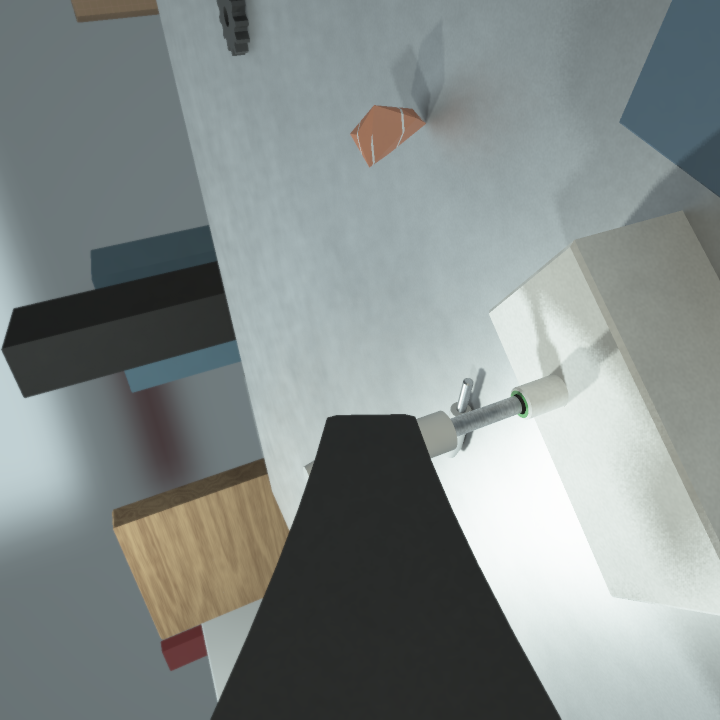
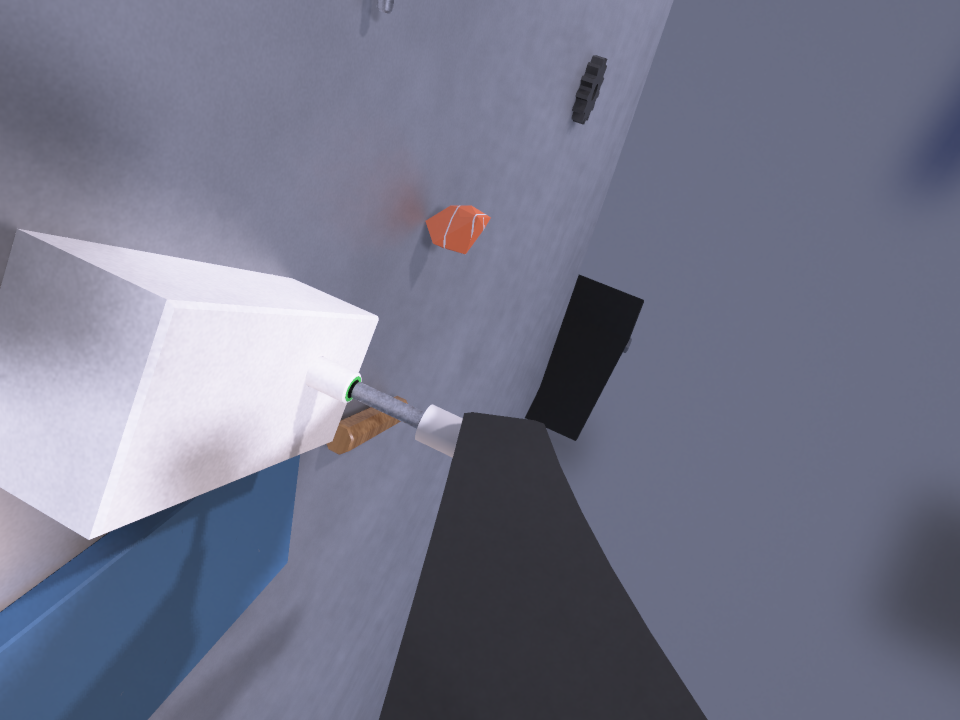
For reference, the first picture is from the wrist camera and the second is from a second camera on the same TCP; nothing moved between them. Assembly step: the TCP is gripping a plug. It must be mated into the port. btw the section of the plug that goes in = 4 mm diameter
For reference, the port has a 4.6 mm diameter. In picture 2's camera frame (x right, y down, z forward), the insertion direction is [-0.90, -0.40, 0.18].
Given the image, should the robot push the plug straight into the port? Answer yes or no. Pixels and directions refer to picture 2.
Yes. It's lined up and straight, so push it straight in.
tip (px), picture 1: (518, 404)
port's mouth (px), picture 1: (519, 404)
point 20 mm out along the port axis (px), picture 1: (439, 433)
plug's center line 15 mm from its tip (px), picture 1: (458, 425)
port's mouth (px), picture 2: (353, 388)
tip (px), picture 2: (354, 388)
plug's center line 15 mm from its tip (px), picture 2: (412, 416)
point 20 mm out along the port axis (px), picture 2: (431, 426)
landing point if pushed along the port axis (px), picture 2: (353, 388)
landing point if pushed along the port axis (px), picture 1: (519, 403)
